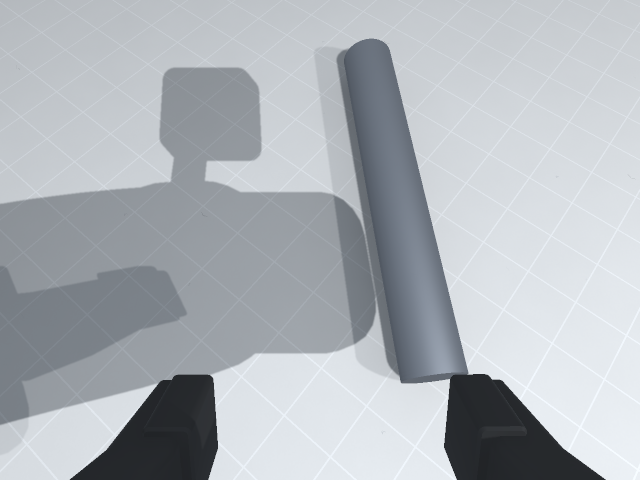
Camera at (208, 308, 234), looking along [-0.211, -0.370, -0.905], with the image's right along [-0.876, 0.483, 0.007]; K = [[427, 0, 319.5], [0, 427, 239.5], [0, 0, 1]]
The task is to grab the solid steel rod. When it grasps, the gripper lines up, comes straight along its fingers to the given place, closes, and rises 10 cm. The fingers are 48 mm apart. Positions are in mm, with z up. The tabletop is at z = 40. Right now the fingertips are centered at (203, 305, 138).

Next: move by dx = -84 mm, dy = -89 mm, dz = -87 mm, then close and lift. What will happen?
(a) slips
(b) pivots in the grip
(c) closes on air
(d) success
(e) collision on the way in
d
